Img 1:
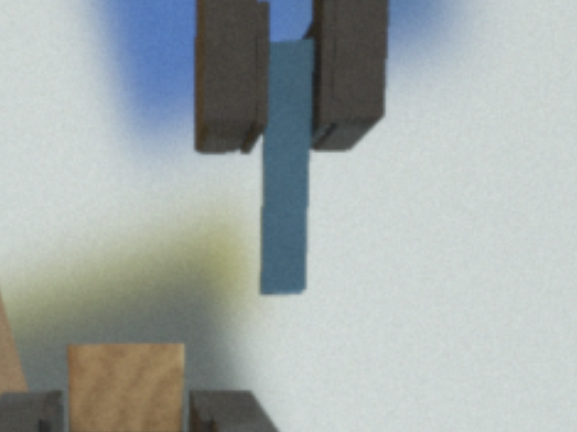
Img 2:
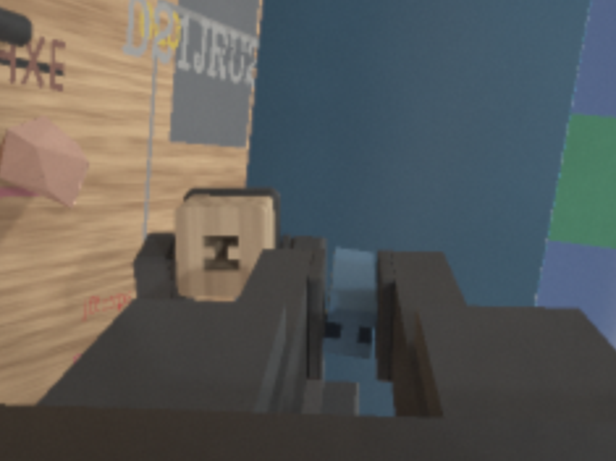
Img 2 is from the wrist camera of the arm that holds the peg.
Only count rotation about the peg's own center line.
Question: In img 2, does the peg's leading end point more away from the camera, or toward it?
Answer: away
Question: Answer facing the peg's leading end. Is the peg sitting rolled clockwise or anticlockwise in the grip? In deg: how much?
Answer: anticlockwise, 8°
